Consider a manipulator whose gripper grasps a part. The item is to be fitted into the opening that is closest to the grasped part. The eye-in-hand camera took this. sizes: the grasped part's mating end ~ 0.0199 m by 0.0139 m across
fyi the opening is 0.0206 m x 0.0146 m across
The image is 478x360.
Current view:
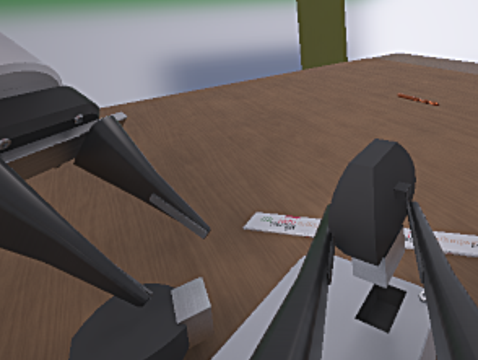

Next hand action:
It's lined up and straight, so push it straight in.
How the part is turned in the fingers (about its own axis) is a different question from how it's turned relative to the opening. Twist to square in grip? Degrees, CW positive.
-27°
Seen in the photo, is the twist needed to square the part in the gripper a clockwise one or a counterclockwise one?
It's a counterclockwise twist.
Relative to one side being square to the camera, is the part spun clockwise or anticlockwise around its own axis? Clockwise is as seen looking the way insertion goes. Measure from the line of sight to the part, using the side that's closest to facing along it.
clockwise
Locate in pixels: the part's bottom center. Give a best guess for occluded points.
(380, 264)
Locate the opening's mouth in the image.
(381, 304)
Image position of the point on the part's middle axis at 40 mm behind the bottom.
(375, 171)
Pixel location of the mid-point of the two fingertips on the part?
(372, 206)
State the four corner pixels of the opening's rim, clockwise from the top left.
(376, 279), (407, 291), (388, 333), (354, 318)
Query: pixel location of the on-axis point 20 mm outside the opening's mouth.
(380, 260)
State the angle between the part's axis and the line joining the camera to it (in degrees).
49 deg
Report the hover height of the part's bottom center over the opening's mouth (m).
0.0185 m
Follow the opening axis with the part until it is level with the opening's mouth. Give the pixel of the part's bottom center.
(381, 304)
